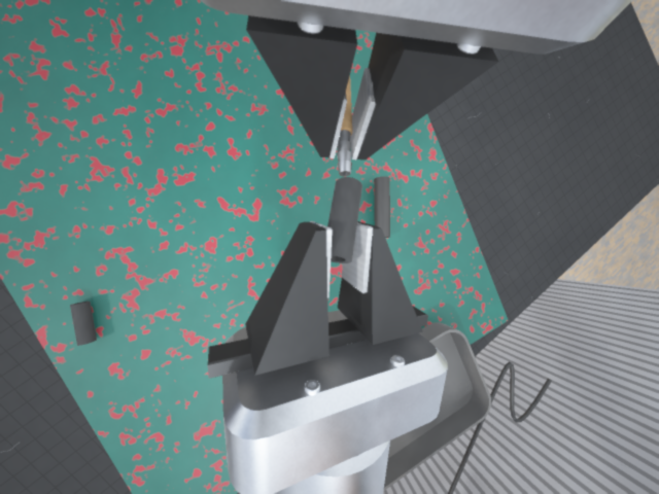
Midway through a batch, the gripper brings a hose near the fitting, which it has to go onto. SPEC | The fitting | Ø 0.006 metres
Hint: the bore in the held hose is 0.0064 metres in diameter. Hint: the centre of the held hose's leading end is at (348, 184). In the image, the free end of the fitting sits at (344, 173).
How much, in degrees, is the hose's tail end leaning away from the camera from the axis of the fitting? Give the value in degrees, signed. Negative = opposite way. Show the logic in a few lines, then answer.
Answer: If it were straight, the hose would be seen about 66° from end-on
It's seen about 56° from end-on
Its tail end leans 66 - 56 = 10° nearer to the camera, so its leading end points further from the camera
Final answer: -10
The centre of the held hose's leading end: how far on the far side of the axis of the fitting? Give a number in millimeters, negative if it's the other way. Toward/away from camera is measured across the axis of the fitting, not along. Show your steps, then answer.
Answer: Leading end at (348, 184), fitting at (344, 173)
Gap along the axis ≈ 4.6 mm
Pushed straight on, it lands at (348, 174)
Its miss has a component of 0.7 px further from the camera
Scale that way ≈ 1.15 px/mm
Offset = 0.7 / 1.15 = 0.6 mm
Final answer: 0.6
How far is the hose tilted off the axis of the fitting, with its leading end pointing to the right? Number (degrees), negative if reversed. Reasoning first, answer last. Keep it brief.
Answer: Leading end at (348, 184)
30 mm back along its center line: (337, 255)
If it were straight, that would be at (351, 259)
The difference has a component of 14.0 px to the left
At about 2.7 px/mm, that's 14.0 / 2.7 = 5.2 mm
Its tail end leans asin(5.2 / 30) = 10° that way, so its leading end points to the right
Final answer: 10
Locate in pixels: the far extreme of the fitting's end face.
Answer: (345, 176)
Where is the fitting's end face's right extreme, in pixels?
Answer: (350, 173)
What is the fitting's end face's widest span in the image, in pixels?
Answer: 12
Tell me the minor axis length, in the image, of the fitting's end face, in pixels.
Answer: 5
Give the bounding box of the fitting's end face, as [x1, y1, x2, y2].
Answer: [339, 170, 350, 176]
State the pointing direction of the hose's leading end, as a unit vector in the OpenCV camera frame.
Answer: [0.17, -0.94, 0.30]
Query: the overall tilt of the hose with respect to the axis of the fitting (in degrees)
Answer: 14
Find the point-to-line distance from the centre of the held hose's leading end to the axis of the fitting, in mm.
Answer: 1.5
